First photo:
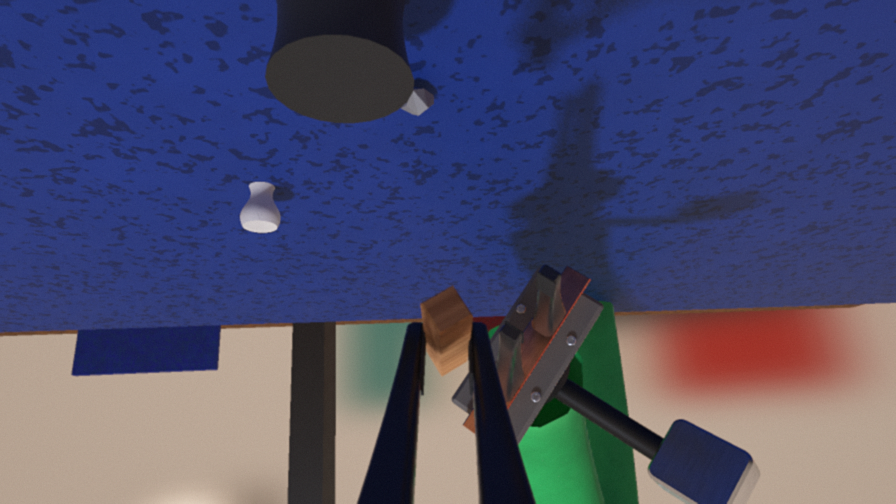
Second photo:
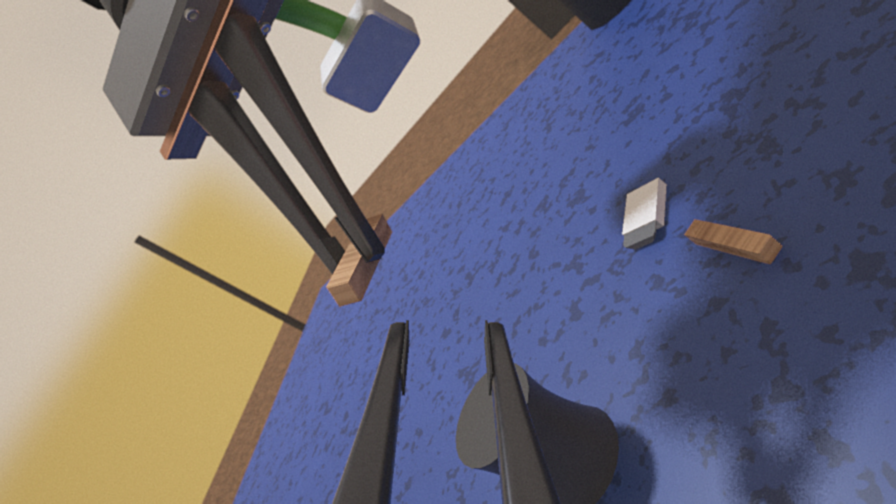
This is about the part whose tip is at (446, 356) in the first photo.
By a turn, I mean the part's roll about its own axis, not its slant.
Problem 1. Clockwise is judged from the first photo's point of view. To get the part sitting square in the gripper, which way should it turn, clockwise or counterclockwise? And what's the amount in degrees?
31 deg clockwise

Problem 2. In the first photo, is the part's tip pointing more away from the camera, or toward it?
away

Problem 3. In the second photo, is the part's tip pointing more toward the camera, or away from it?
toward

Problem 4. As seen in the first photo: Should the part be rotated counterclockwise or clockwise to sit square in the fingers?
clockwise
